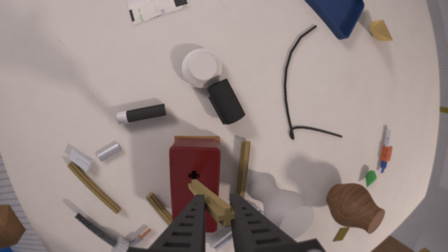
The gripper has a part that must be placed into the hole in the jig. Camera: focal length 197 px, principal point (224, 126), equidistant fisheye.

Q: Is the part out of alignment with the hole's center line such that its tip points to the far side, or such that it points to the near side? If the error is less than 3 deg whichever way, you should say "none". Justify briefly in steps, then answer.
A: Tip at (194, 185)
50 mm back along its center line: (213, 203)
If it were straight, that would be at (187, 228)
The difference has a component of 24.3 px to the near side
At about 1.63 px/mm, that's 24.3 / 1.63 = 14.9 mm
Its back end leans asin(14.9 / 50) = 17° that way, so its tip points to the far side
Answer: far side
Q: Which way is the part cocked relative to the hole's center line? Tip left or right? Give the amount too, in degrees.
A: left, 12 deg
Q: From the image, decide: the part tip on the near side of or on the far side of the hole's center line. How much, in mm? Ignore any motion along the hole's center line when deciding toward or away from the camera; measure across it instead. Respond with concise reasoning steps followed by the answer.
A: Tip at (194, 185), hole at (194, 176)
Gap along the axis ≈ 12.8 mm
Pushed straight in, it lands at (195, 177)
Its miss has a component of 1.7 px to the far side
Scale that way ≈ 1.16 px/mm
Offset = 1.7 / 1.16 = 1.5 mm
Answer: far side, 1.5 mm
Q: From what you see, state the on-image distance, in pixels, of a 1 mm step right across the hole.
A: 1.3
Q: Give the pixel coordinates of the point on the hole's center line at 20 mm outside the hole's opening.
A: (192, 187)
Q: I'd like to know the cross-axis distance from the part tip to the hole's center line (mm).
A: 1.9 mm
